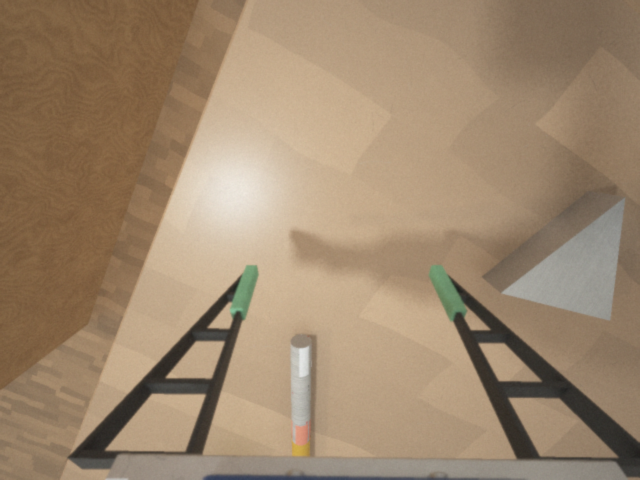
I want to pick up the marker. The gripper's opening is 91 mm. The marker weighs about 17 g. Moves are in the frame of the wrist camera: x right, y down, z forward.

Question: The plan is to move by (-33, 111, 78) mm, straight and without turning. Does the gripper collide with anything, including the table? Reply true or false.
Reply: false

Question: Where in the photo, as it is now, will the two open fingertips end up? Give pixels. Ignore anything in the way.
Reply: (239, 394) and (350, 395)

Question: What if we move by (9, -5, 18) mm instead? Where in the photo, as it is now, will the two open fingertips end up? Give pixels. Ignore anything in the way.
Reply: (280, 257) and (432, 258)

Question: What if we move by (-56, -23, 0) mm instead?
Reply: (154, 227) and (324, 227)

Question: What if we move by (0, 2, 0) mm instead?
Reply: (258, 273) and (429, 273)

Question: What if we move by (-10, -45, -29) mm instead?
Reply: (220, 171) and (433, 171)
